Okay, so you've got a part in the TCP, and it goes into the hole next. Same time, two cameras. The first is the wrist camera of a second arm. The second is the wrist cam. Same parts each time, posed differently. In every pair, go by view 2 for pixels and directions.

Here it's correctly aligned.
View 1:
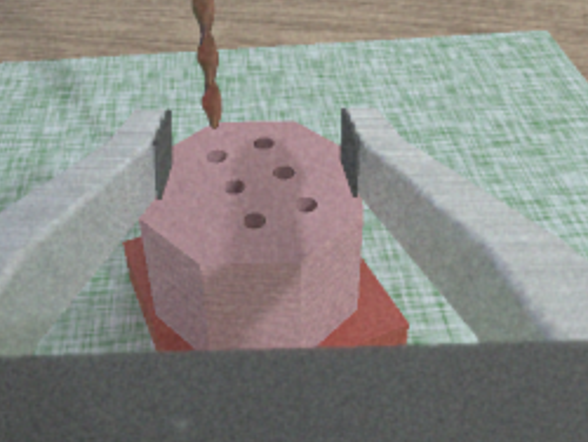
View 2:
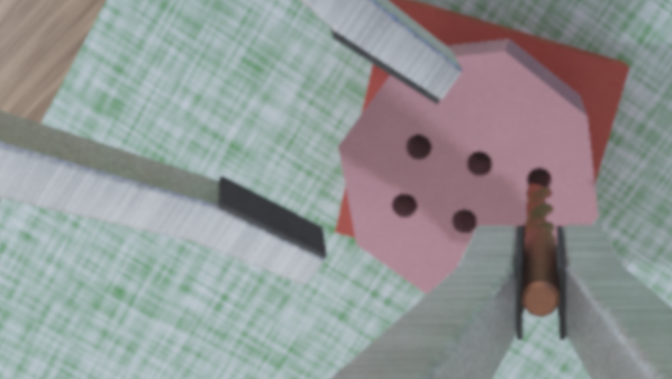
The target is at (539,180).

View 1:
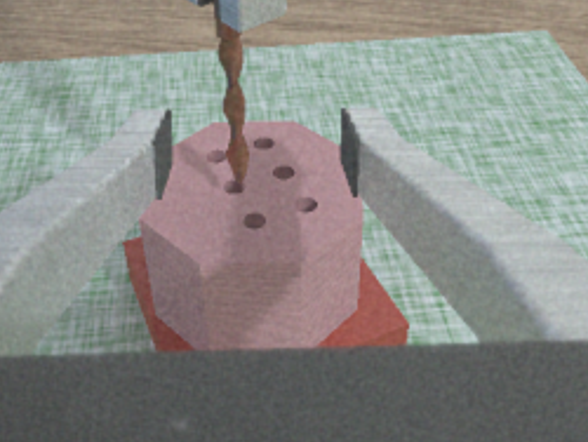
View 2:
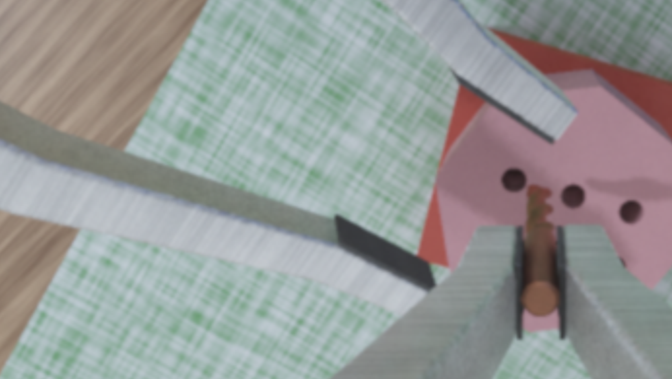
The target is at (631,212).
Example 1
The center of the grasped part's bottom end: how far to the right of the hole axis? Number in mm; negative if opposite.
-25.6

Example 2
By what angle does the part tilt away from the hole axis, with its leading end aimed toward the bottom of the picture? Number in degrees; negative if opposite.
0

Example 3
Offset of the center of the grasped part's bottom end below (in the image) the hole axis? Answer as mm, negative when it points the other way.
-9.3
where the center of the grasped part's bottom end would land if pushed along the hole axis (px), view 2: (539,180)

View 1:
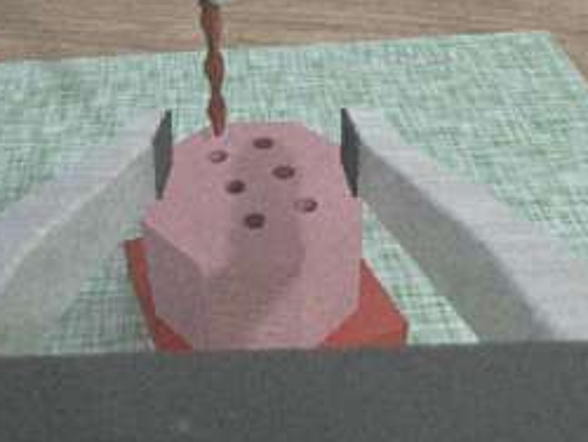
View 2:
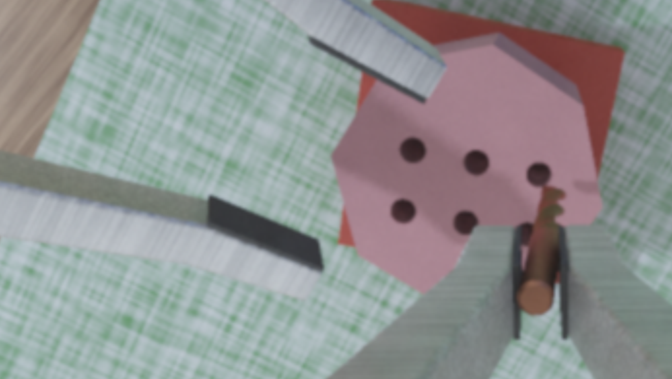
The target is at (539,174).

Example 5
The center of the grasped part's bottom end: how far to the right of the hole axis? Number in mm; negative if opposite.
+3.8

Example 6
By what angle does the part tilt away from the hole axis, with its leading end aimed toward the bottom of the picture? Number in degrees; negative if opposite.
+1

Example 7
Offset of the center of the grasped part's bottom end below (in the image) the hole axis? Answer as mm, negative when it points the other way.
+3.4
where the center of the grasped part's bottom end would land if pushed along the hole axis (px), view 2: (553,186)

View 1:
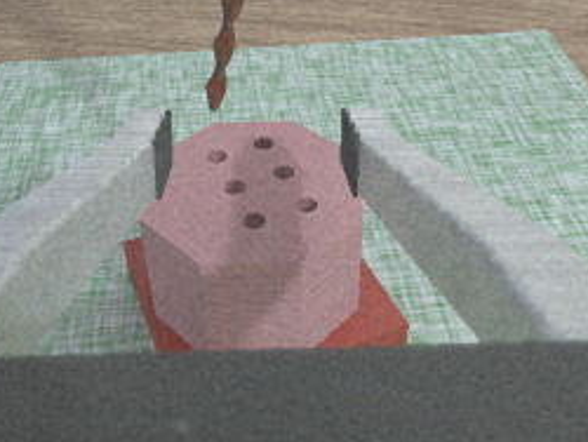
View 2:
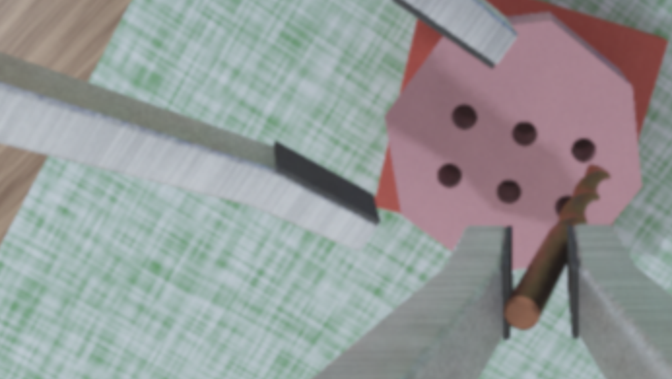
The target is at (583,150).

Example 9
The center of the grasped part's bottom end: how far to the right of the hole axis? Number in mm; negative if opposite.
+3.1

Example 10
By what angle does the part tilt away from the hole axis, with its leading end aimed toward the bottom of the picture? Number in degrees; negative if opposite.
-5

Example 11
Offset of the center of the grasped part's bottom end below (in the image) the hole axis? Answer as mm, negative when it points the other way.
+2.2
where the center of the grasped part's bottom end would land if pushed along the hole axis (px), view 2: (595,158)

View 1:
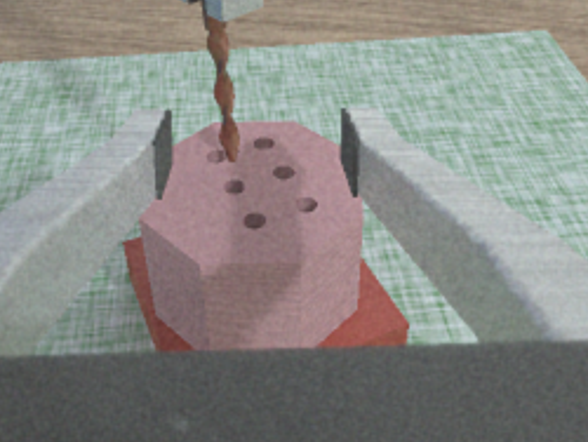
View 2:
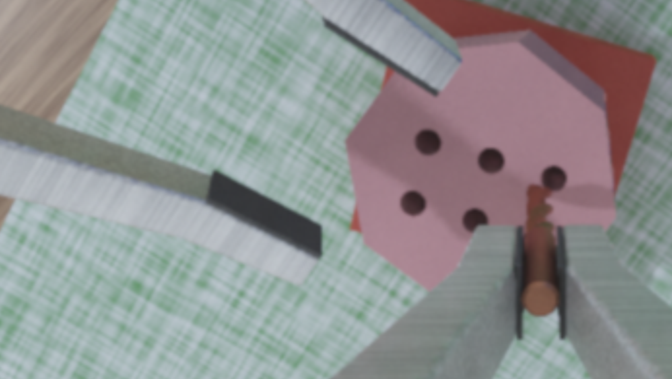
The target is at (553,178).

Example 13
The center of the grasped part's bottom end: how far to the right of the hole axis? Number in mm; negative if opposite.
-3.8

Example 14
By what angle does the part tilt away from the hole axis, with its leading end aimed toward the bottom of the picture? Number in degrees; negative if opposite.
0

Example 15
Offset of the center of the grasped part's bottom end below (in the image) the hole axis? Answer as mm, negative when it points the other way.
+3.3
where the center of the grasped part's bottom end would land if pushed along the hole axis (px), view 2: (539,191)
